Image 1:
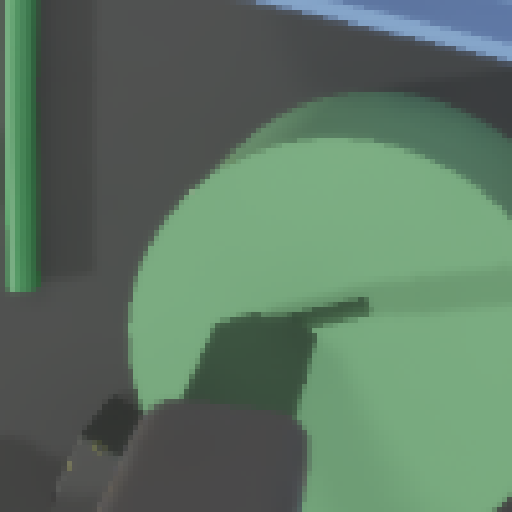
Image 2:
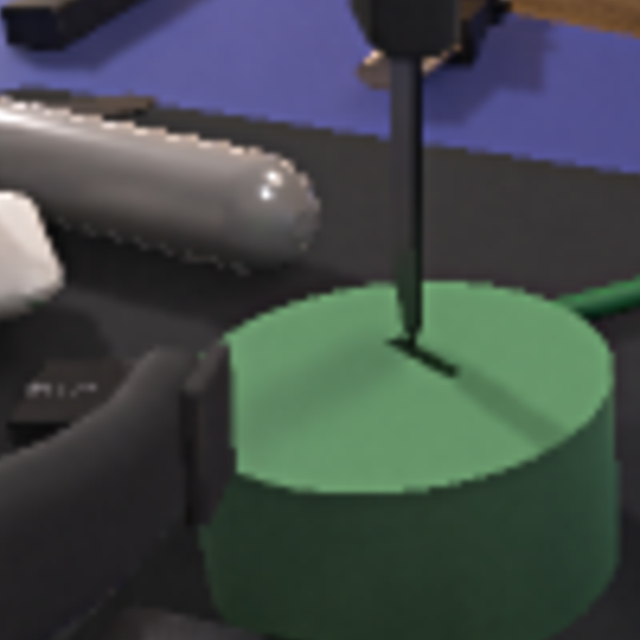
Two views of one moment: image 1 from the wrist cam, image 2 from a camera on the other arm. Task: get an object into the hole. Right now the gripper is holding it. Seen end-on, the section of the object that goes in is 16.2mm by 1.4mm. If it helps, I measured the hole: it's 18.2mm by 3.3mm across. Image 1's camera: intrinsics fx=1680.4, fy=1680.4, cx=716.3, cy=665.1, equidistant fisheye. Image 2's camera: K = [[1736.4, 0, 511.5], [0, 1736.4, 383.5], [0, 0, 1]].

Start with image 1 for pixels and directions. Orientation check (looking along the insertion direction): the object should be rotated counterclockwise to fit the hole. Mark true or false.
True

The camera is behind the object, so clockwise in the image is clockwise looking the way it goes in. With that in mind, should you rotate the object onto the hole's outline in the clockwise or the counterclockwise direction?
Rotate it in the counterclockwise direction.

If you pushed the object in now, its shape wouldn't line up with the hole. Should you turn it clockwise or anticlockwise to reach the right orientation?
Turn it anticlockwise.

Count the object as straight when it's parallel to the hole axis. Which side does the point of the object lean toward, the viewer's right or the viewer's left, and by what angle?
The viewer's left, 8°

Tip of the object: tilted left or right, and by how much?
Left by 8°

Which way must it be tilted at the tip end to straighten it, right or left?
right

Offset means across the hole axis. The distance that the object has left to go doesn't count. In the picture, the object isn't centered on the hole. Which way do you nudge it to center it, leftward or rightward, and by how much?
Rightward, 7.2 mm

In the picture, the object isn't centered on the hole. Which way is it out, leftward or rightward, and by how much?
Leftward, 7.2 mm
